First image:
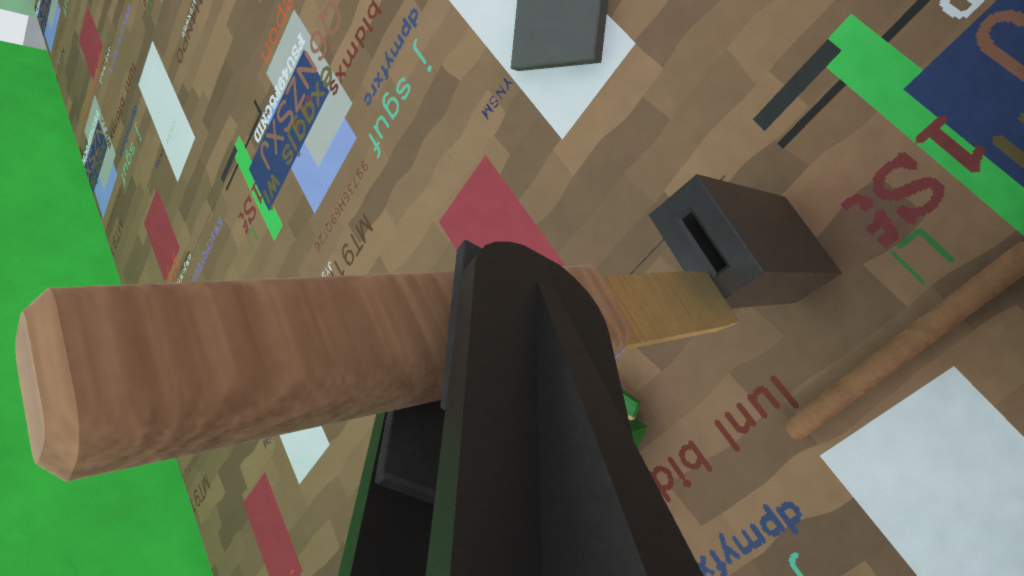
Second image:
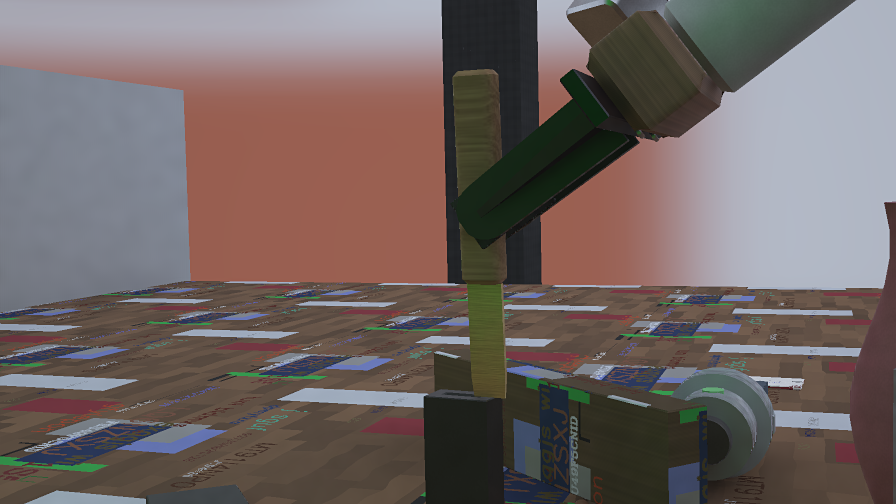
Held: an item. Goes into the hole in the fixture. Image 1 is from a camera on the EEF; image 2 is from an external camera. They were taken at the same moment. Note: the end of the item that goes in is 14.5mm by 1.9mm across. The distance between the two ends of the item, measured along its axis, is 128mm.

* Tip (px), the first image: (721, 298)
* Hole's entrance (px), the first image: (702, 241)
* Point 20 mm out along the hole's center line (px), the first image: (658, 237)
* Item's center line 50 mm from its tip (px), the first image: (582, 316)
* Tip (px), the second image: (490, 397)
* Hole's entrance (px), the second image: (462, 394)
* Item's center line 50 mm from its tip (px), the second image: (484, 272)
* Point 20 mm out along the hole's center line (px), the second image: (461, 345)
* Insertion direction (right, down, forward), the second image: [0.02, 1.00, 0.06]
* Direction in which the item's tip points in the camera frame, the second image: [0.05, 0.99, 0.12]
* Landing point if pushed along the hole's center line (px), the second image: (490, 398)
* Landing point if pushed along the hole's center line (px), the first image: (722, 298)
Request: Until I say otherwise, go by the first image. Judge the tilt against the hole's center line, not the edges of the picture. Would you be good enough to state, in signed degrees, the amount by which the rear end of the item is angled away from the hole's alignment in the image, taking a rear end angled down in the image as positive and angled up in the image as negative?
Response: +2°
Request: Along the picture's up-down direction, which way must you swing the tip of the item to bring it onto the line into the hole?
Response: Downward
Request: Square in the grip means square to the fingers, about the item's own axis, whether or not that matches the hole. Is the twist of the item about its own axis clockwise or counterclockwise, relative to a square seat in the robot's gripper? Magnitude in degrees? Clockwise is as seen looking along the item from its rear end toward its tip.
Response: Clockwise, 6°
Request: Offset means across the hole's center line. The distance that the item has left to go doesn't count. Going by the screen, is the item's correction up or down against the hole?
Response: The correction is up on the screen.
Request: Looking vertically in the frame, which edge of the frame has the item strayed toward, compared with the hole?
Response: The bottom edge
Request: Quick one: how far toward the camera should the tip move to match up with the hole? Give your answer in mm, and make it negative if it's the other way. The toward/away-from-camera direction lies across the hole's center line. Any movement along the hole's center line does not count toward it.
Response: -5
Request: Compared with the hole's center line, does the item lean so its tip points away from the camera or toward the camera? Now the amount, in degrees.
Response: Toward, 3°
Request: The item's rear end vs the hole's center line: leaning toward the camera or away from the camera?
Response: Away
